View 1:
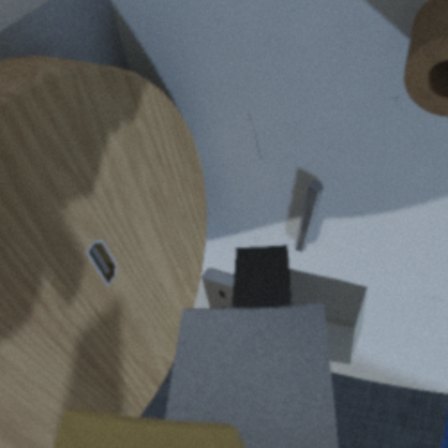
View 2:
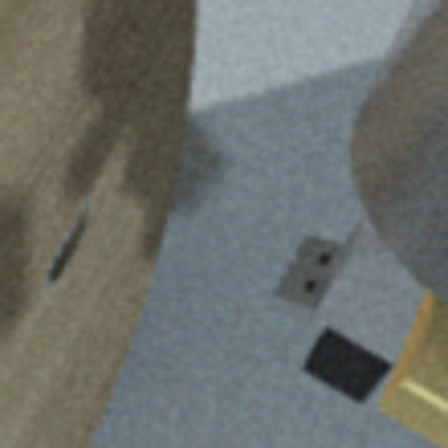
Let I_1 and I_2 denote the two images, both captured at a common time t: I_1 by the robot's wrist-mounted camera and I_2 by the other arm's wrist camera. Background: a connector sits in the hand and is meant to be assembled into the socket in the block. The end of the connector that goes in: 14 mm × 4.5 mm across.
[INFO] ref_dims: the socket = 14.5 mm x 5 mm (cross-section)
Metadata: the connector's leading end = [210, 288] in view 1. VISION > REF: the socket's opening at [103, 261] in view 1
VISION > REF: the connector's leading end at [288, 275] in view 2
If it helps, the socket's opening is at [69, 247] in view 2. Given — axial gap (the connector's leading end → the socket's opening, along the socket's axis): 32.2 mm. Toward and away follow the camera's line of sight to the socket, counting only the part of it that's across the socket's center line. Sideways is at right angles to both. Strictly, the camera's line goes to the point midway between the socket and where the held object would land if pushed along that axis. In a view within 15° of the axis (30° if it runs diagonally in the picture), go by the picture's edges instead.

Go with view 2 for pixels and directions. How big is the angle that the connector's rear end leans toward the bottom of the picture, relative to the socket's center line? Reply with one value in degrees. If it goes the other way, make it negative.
+1
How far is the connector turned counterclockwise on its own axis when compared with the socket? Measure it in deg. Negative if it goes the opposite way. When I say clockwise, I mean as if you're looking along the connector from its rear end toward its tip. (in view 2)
-6
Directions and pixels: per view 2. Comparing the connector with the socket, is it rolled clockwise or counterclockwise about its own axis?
clockwise
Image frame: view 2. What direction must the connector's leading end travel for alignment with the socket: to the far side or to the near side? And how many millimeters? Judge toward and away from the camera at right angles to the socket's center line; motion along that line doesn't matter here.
near side, 3.9 mm
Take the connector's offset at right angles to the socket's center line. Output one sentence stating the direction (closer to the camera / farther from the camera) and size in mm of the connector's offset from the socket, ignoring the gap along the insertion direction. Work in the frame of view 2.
The connector is 3.9 mm farther from the camera.
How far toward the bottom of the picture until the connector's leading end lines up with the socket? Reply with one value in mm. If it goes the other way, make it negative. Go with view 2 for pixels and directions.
+5.0
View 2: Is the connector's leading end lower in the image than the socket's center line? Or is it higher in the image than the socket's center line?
higher
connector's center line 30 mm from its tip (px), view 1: [348, 325]
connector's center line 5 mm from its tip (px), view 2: [320, 284]
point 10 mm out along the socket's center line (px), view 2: [131, 265]
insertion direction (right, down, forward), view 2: [-0.93, -0.28, 0.23]
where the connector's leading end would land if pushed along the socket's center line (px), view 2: [86, 217]
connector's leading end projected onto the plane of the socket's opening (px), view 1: [94, 246]
